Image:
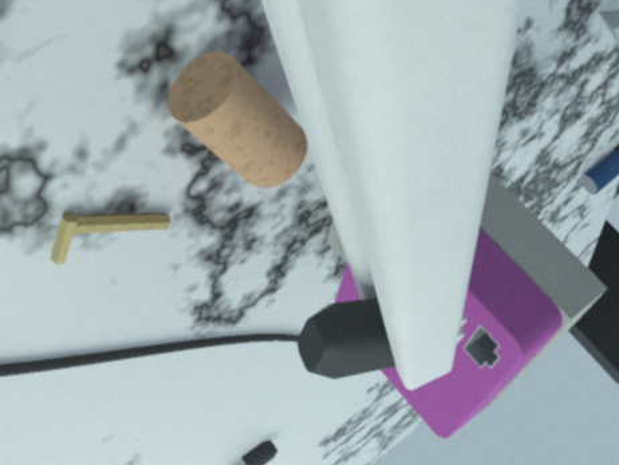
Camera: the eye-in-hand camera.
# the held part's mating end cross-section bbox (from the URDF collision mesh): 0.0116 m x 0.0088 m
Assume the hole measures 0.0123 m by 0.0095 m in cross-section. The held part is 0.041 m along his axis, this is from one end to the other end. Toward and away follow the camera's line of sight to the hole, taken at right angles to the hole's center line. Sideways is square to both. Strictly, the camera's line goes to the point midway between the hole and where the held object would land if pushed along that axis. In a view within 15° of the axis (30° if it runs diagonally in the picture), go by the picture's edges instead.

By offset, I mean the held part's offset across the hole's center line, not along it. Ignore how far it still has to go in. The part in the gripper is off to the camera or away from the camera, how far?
To the camera, 8.4 mm.
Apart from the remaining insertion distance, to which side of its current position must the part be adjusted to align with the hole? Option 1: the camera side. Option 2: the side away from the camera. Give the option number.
2
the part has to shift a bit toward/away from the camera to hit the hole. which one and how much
away, 8.4 mm
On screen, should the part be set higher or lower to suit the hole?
lower
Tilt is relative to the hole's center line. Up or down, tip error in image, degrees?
Down 17°
